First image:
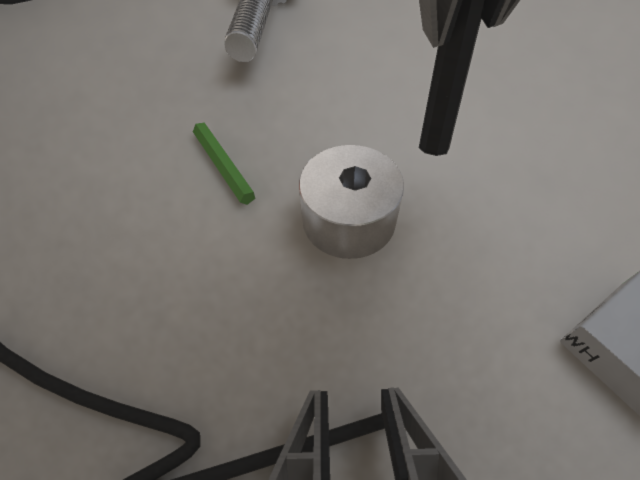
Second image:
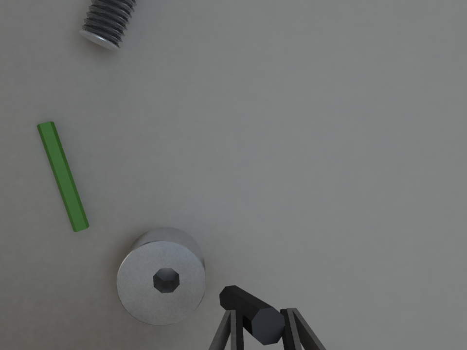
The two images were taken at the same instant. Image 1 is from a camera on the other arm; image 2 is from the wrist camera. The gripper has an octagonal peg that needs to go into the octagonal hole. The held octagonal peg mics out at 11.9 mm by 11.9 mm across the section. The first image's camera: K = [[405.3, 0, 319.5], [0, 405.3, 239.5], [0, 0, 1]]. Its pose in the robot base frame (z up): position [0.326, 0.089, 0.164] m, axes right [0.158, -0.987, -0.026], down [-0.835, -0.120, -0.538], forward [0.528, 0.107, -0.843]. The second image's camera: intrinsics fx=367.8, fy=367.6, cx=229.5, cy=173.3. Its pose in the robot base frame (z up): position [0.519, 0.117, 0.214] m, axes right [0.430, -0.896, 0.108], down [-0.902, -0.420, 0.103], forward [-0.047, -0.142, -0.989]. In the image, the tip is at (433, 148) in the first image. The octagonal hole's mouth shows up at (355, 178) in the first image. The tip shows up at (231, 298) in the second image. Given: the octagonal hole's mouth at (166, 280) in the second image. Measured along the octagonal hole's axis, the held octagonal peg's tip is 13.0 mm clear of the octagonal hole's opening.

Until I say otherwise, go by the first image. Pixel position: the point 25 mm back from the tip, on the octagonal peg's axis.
(446, 88)
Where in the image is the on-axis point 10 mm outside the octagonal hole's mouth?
(356, 162)
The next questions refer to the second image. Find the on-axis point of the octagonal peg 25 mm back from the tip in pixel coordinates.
(244, 307)
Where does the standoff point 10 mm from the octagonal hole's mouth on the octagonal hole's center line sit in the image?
(165, 288)
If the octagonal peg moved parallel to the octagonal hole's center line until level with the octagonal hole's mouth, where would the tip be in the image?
(228, 287)
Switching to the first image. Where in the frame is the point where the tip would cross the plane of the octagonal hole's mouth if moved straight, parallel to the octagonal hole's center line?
(427, 169)
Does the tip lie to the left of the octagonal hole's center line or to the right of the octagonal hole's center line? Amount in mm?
31 mm right
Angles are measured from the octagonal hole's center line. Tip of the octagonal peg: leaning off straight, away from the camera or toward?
Toward
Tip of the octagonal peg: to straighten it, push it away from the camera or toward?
Away
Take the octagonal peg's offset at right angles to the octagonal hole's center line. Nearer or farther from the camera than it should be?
farther
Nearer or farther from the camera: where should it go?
nearer
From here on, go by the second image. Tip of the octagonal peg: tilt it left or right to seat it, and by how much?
Right by 7°
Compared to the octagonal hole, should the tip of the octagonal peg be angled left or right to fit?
Right.
